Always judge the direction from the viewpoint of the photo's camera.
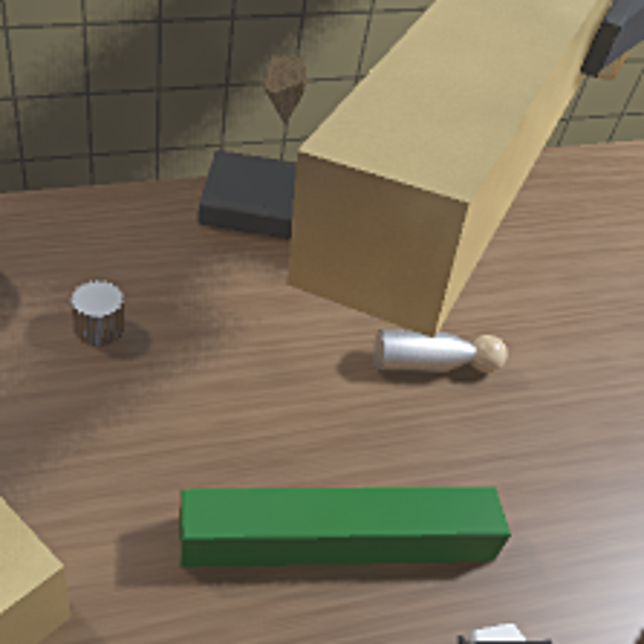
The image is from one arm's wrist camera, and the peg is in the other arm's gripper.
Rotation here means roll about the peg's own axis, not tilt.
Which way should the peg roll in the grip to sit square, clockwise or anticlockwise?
clockwise

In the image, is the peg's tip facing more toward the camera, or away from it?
toward
